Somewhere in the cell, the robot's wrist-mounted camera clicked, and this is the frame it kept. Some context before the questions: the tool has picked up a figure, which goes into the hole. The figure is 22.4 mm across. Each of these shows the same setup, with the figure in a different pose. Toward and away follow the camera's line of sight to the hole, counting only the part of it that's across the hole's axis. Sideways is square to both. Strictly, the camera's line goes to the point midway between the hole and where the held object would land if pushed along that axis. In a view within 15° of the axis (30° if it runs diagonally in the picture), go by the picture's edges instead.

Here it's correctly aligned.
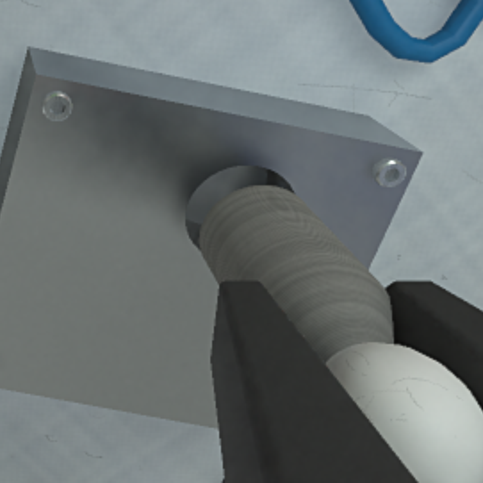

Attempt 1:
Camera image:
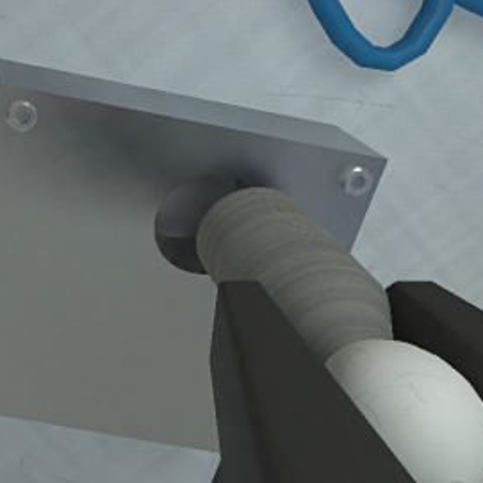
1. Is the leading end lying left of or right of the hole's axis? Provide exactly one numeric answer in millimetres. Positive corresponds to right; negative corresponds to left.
+5.2

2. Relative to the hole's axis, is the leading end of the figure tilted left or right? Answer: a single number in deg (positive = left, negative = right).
-1

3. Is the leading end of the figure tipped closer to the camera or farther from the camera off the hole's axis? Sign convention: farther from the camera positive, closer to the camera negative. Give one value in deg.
-1
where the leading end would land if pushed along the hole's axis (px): (240, 223)
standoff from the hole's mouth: 5.1 mm

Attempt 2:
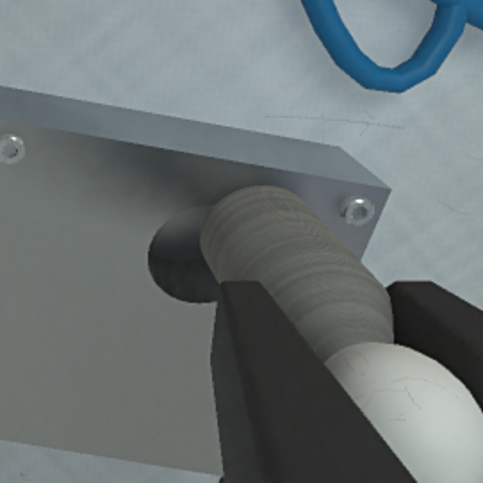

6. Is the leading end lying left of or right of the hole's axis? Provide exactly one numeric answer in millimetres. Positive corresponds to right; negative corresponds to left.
+10.8

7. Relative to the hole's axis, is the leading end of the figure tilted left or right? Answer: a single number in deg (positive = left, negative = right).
0

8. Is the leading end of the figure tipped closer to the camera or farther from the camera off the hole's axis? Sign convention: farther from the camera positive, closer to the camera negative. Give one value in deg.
0
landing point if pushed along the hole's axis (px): (255, 233)
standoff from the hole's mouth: 0.2 mm

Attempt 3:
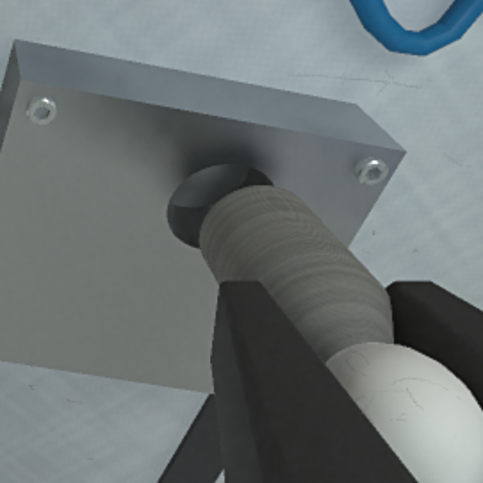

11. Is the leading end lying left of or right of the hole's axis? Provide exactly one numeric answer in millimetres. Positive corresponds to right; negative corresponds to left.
+3.3

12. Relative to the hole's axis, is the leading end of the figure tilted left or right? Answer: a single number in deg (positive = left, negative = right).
+4

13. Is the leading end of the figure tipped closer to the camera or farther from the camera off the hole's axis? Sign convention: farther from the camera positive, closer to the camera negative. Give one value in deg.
+7
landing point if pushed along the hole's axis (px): (238, 204)
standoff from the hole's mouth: 9.0 mm

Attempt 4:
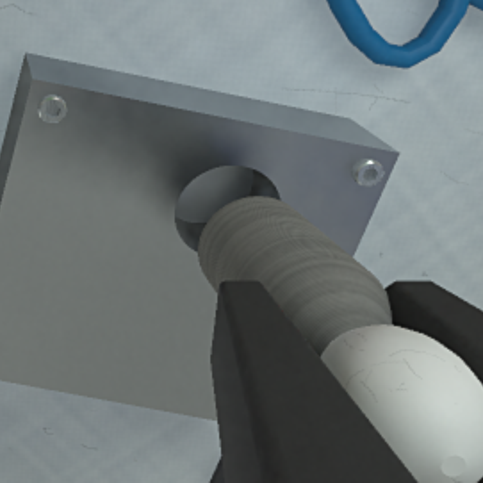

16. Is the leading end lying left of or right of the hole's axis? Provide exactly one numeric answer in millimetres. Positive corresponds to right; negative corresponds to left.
+0.1

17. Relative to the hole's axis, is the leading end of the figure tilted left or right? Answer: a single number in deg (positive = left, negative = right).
+4

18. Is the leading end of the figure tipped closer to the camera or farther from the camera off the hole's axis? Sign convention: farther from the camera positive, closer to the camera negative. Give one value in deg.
+6
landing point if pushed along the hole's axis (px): (227, 212)
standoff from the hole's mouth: 13.5 mm

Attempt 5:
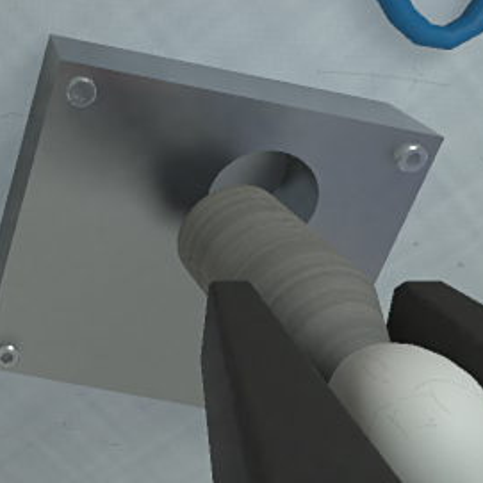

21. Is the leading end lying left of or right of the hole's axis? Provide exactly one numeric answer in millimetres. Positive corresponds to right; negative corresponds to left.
-9.4

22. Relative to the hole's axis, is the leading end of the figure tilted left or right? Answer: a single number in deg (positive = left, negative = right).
+7

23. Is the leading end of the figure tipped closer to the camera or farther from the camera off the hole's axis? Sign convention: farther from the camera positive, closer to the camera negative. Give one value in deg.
-6
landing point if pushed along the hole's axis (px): (212, 208)
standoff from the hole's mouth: 9.3 mm
